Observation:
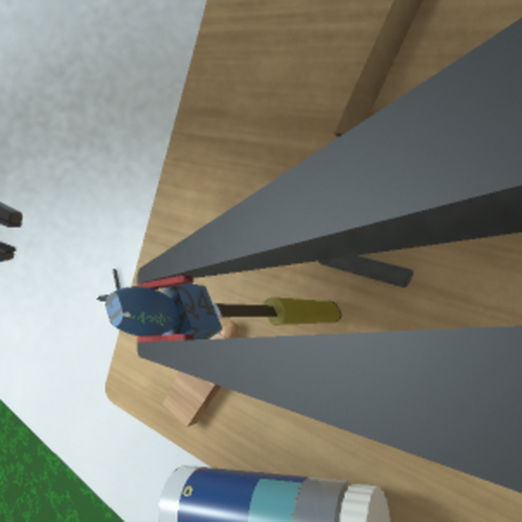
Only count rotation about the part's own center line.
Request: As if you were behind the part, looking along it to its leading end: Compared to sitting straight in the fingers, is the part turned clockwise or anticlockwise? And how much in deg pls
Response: anticlockwise, 26°

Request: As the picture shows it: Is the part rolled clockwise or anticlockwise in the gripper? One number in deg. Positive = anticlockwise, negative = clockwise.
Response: 26

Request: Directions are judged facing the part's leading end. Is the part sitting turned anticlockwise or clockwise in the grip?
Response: clockwise

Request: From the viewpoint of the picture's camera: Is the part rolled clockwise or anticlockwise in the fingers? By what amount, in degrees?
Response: anticlockwise, 26°
